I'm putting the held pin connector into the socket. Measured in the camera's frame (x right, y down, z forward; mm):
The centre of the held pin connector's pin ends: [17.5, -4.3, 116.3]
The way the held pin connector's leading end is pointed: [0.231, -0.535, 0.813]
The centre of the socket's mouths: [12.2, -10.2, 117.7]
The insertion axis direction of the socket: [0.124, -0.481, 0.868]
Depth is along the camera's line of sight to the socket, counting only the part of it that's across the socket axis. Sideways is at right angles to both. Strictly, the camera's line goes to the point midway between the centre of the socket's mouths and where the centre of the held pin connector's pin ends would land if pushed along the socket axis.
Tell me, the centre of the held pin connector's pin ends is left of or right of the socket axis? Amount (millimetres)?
6 mm right

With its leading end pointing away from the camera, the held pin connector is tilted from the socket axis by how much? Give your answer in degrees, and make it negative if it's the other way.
-4

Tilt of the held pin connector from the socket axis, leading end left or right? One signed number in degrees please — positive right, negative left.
6

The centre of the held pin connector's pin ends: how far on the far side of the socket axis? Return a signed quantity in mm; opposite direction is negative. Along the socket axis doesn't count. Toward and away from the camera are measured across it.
5
